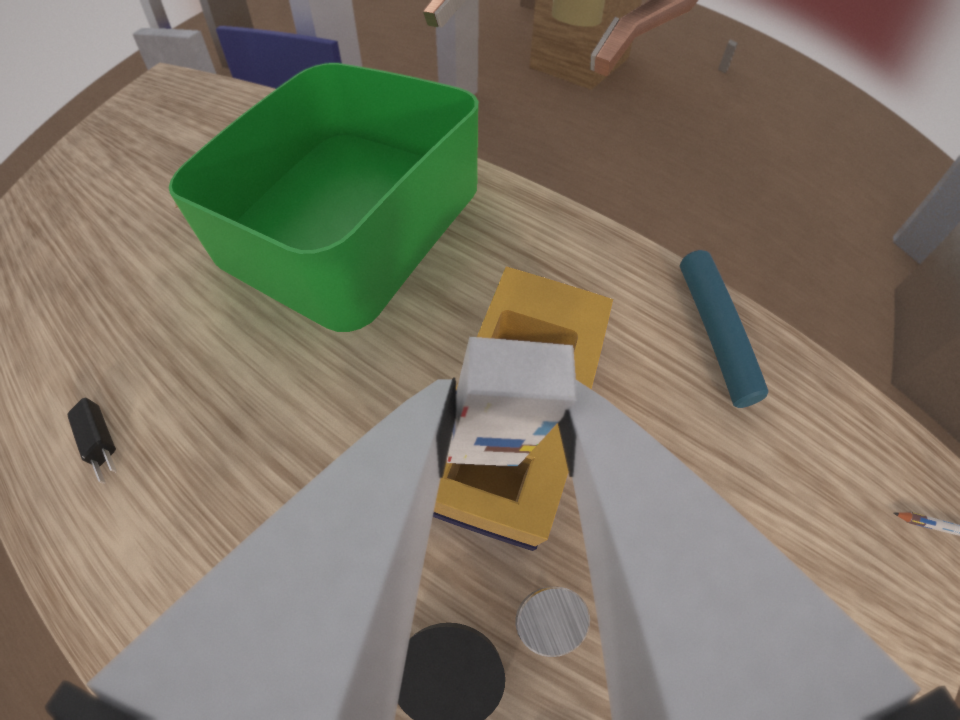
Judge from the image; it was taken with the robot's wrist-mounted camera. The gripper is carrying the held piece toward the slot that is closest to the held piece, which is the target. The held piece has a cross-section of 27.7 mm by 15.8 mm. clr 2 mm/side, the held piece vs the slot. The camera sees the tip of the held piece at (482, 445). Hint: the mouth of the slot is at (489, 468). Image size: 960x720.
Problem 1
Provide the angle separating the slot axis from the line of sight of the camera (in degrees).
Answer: 14 degrees
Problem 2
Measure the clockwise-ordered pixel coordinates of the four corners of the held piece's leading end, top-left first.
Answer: (450, 426), (514, 430), (514, 464), (448, 461)
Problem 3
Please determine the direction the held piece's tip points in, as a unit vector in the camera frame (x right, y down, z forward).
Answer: [-0.13, 0.43, 0.89]
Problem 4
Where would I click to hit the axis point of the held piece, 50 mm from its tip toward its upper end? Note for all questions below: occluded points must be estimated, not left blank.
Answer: (506, 400)
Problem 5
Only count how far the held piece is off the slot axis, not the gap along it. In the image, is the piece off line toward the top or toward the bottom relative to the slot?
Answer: Toward the top
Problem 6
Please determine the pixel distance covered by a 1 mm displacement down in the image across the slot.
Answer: 2.3
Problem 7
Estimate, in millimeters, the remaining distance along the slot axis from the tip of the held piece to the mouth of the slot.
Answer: Hard to tell when looking along the axis: roughly 12 to 33 mm. A look from the side would help.
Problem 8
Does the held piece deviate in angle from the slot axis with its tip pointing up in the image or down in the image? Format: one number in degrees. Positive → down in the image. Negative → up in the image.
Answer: -1
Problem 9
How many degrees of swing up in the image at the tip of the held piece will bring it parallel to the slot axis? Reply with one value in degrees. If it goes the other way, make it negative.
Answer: -1
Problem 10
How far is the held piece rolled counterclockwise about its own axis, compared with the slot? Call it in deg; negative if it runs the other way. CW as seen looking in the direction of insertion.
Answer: 18
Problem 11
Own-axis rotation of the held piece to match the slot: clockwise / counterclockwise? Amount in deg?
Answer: clockwise, 18 degrees
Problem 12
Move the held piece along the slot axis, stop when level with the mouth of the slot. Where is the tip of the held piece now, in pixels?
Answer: (481, 456)
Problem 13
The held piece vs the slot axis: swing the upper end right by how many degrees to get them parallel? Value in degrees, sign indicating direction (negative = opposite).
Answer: -7
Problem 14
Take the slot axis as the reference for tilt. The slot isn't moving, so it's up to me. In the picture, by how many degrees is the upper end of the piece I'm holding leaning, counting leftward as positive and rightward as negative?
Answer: -7°
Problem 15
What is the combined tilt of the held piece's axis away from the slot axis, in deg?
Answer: 7 degrees
